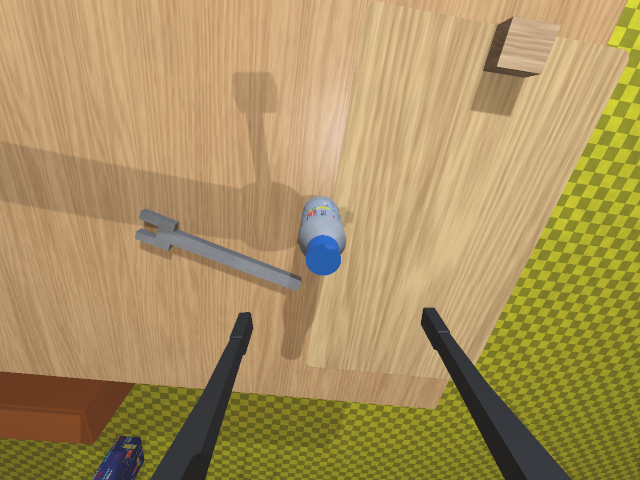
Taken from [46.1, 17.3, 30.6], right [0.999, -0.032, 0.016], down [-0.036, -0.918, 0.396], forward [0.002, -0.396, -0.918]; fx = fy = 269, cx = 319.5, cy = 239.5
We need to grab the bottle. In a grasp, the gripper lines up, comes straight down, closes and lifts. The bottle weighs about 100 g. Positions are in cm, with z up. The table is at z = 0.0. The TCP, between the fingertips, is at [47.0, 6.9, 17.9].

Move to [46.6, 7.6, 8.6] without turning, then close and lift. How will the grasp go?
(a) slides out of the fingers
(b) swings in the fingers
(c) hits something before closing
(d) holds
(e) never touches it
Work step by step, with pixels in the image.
Open fingertips: [269, 243] and [379, 240]
Their height above the table: 8.6 cm
Way in: clear.
The fingers overlap it by 3.2 cm from their tips.
Width at the pads: 3.8 cm
Once gripped, the pads press on it about 25° from head-on.
Weight: about 100 g
Center of mass: [321, 229], 0.1 cm horizontally from the middle of where it's gripped
The pads can hold that.
Answer: d
